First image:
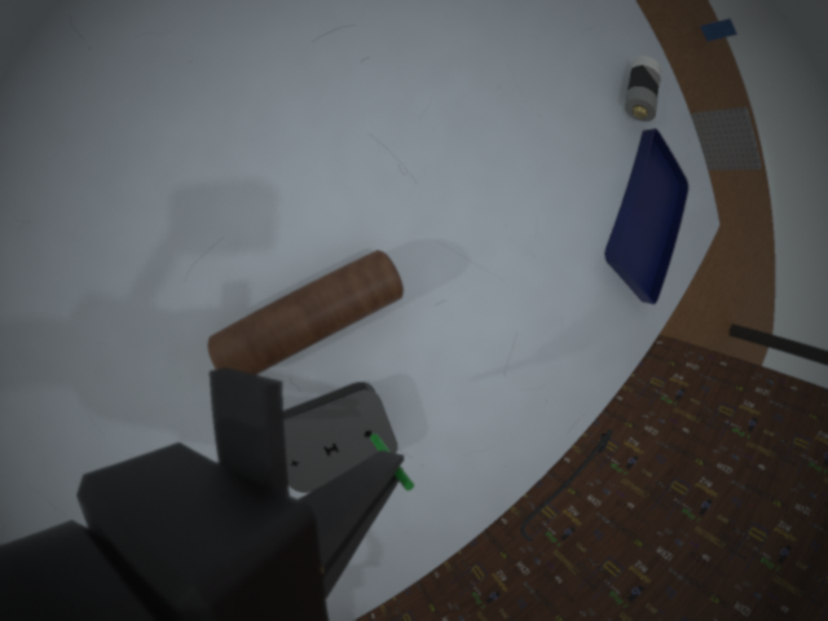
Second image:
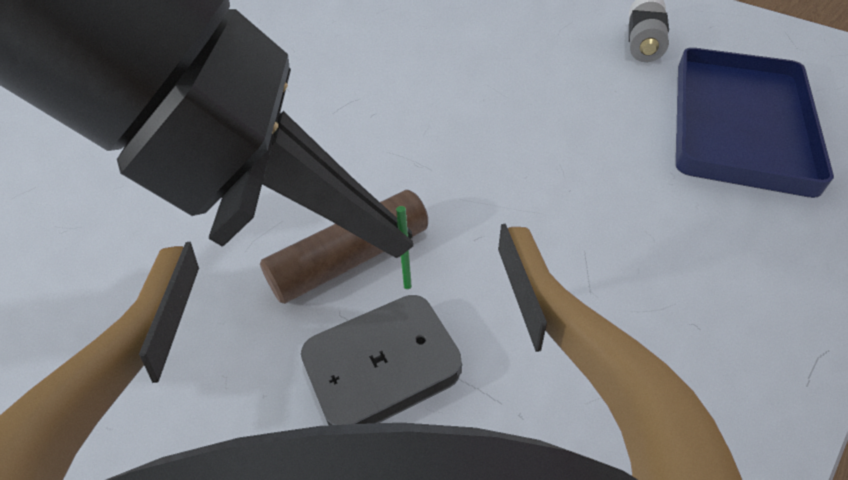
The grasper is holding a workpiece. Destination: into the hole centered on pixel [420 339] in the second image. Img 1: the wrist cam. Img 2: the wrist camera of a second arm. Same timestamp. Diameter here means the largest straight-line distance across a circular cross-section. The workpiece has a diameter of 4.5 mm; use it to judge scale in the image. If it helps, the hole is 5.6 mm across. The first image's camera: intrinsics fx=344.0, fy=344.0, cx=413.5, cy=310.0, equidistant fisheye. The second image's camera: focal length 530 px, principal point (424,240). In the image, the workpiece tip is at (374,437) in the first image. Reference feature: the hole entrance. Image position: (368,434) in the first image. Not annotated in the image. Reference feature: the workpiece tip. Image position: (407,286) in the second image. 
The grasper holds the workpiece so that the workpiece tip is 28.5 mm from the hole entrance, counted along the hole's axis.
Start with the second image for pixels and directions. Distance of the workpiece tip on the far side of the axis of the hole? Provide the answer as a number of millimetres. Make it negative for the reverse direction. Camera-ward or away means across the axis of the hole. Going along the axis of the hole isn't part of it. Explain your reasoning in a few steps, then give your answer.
The second image: leading end at (407,286), hole at (420,339)
The first image: leading end at (374,437), hole at (368,434)
Let g be the gap along the axis, d the offset away from the second image's camera, and s the offset to the right in the second image
s ≈ -5.1 mm
In the second image it looks 27.9 mm out along the axis: 0.51 g + 0.86 d + 0.01 s = 27.9
In the first image it looks 2.8 mm out along the axis: 0.57 g - 0.74 d + 0.36 s = 2.8
Solving: g = 28.4 mm, d = 15.6 mm
=> 15.6
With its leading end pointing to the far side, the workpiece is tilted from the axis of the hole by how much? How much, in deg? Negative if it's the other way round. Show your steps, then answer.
Leading end at (407,286)
50 mm back along its center line: (401,211)
If it were straight, that would be at (402,220)
The difference has a component of 10.4 px to the far side
At about 1.56 px/mm, that's 10.4 / 1.56 = 6.7 mm
Its tail end leans asin(6.7 / 50) = 8° that way, so its leading end points to the near side
=> -8
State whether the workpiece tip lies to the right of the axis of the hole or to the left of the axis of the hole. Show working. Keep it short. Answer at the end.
Leading end at (407,286), hole at (420,339)
Gap along the axis ≈ 28.5 mm
Pushed straight in, it lands at (410,316)
Its miss has a component of 9.2 px left
Scale that way ≈ 1.8 px/mm
Offset = 9.2 / 1.8 = 5.1 mm
=> left
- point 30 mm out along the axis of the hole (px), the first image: (382,461)
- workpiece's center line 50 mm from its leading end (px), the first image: (408,484)
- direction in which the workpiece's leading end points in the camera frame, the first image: [-0.37, -0.06, 0.93]
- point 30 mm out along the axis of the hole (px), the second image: (419,308)
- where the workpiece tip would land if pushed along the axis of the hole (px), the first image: (362,413)
